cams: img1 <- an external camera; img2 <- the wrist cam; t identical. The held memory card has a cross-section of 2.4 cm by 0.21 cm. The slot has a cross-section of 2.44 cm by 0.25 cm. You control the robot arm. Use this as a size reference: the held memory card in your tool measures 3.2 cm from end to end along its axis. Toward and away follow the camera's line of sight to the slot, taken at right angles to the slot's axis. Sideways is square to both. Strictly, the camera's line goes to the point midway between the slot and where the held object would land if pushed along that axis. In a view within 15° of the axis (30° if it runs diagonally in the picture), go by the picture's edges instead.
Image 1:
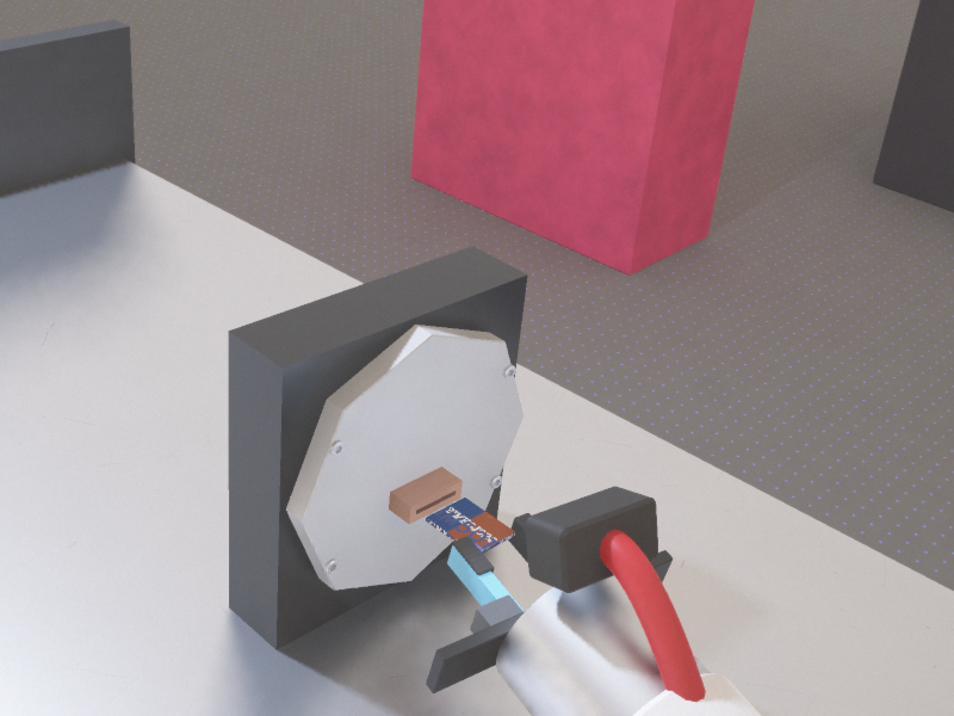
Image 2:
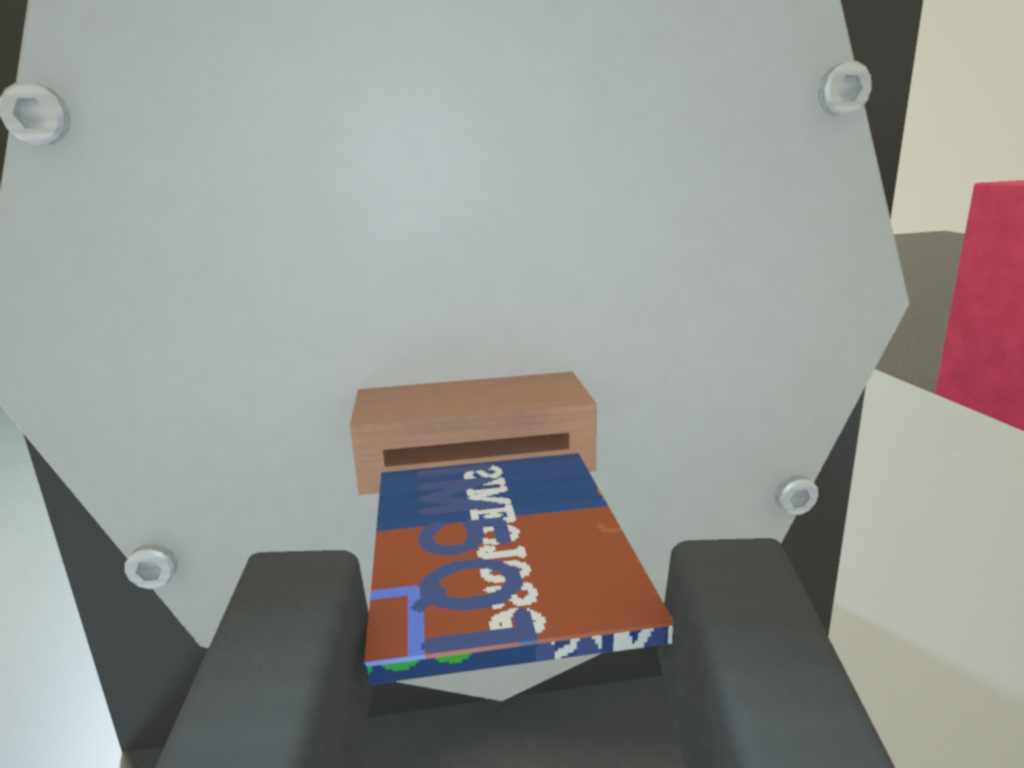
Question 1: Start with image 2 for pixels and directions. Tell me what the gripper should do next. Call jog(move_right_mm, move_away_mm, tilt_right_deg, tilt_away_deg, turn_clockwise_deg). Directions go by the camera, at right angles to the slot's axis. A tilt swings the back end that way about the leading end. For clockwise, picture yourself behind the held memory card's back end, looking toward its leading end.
jog(0.1, 0.1, 0, 0, 0)
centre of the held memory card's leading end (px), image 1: x=445, y=508
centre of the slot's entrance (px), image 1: x=436, y=502
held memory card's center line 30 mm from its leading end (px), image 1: x=493, y=542
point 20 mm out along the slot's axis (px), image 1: x=467, y=524
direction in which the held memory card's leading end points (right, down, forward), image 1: [-0.70, -0.41, 0.58]
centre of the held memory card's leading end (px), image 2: x=481, y=469
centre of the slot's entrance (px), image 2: x=478, y=449
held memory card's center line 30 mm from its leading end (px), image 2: x=520, y=636
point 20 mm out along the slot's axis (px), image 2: x=497, y=531
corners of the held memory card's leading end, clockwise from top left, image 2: x=381, y=471, x=578, y=452, x=578, y=467, x=382, y=487
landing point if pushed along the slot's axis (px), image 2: x=477, y=448
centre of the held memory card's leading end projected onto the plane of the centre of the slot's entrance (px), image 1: x=436, y=502
